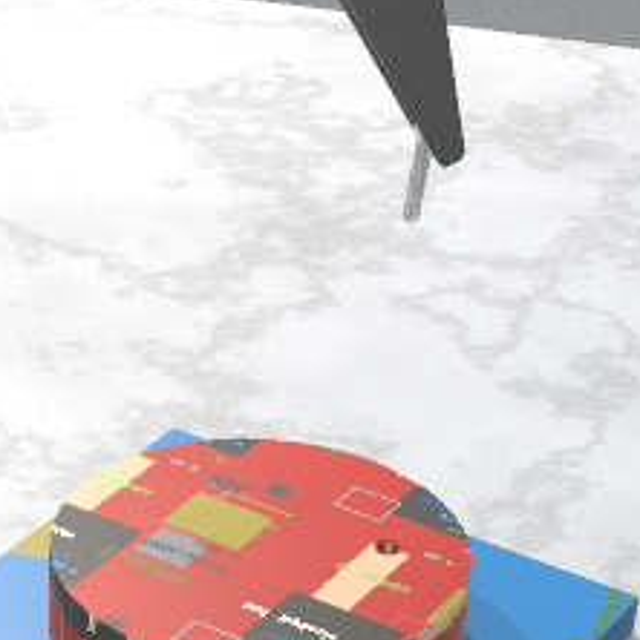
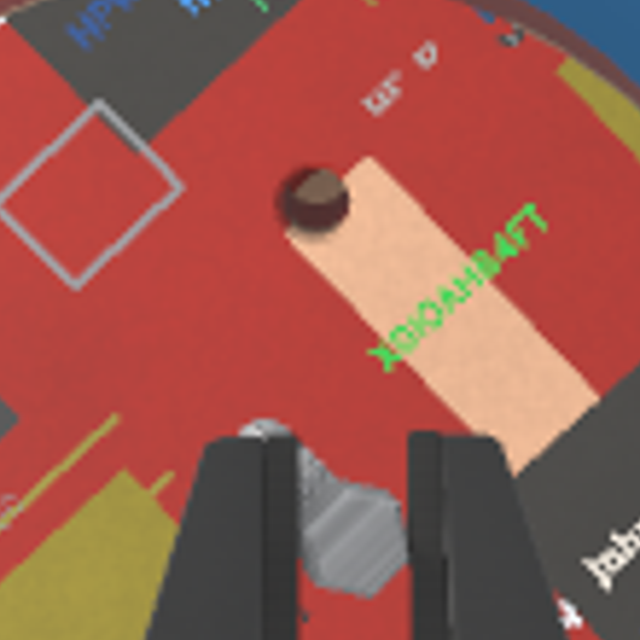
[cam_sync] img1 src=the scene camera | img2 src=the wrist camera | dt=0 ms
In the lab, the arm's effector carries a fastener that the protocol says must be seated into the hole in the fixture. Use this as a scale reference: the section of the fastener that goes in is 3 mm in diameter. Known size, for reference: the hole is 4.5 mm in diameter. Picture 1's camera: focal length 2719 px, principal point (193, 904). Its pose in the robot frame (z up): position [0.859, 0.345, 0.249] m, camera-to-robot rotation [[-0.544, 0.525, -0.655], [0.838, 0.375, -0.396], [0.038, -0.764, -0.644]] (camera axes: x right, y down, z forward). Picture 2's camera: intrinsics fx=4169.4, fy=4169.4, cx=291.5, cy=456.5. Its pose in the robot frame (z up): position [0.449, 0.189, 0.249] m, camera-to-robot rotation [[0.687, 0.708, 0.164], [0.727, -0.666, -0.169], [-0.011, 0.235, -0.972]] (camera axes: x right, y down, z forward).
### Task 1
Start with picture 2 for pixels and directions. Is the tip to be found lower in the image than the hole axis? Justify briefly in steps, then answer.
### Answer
Tip at (262, 446), hole at (316, 203)
Gap along the axis ≈ 63.8 mm
Pushed straight in, it lands at (280, 218)
Its miss has a component of 15.3 px down in the image
Scale that way ≈ 15.19 px/mm
Offset = 15.3 / 15.19 = 1.0 mm
So: Yes
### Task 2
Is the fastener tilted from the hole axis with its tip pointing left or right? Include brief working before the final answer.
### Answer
Tip at (262, 446)
20 mm back along its center line: (358, 544)
If it were straight, that would be at (255, 549)
The difference has a component of 103.2 px right
At about 21.99 px/mm, that's 103.2 / 21.99 = 4.7 mm
Its back end leans asin(4.7 / 20) = 14° that way, so its tip points left
So: Left
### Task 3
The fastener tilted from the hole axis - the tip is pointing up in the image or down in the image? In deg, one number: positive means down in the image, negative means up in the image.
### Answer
0
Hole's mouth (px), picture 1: (387, 546)
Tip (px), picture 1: (409, 216)
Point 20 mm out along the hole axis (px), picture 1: (397, 451)
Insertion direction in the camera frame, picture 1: [-0.04, 0.76, 0.64]
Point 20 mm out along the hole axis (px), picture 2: (314, 261)
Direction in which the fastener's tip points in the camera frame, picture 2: [-0.22, -0.22, 0.95]
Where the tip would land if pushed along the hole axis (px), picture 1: (378, 540)
